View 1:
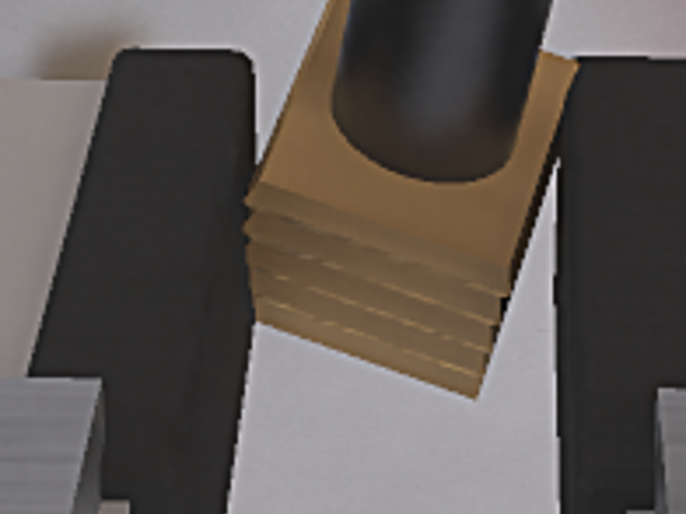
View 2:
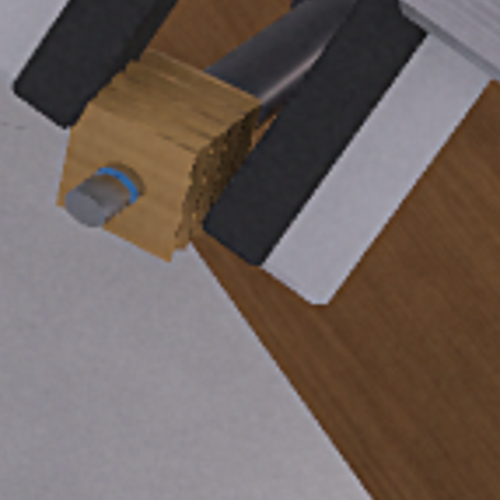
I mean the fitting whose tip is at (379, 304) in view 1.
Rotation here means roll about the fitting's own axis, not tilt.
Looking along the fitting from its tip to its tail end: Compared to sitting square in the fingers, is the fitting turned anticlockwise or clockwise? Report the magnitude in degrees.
17 degrees anticlockwise
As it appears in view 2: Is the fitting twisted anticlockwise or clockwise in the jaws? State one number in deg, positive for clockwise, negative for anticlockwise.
-17
